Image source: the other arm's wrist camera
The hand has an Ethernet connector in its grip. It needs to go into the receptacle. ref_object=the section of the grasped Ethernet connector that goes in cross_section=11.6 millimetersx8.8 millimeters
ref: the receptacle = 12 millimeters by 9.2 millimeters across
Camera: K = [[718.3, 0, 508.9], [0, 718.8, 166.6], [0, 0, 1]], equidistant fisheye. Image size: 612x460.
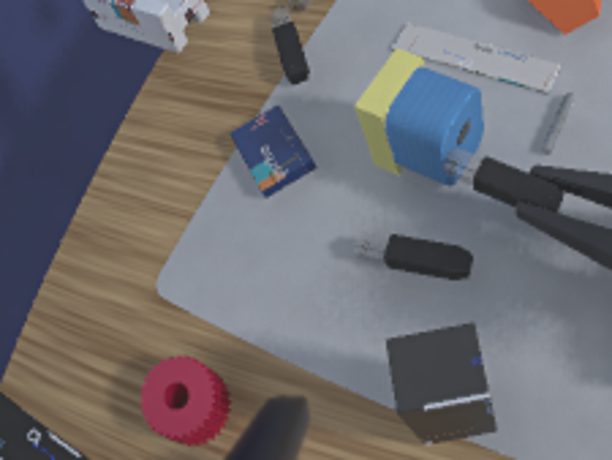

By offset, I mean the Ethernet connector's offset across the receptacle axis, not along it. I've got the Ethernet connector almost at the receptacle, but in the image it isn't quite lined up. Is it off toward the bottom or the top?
bottom

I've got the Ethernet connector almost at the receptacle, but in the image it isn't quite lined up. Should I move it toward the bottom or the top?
top

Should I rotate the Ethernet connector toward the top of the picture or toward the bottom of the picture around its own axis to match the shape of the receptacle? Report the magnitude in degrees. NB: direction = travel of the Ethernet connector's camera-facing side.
Unclear from this view: probably between 8° up and 42° down. I'd look again from closer, or from another side.

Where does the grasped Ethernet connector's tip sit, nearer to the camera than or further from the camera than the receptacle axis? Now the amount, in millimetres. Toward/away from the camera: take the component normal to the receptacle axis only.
Can't tell exactly from this view: probably between 15 mm nearer and 2 mm further. A closer look or another angle would help.

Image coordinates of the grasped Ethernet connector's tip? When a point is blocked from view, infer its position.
x=449, y=160

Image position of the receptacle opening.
x=464, y=132

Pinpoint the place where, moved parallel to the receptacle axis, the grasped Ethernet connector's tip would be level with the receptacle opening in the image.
x=448, y=160
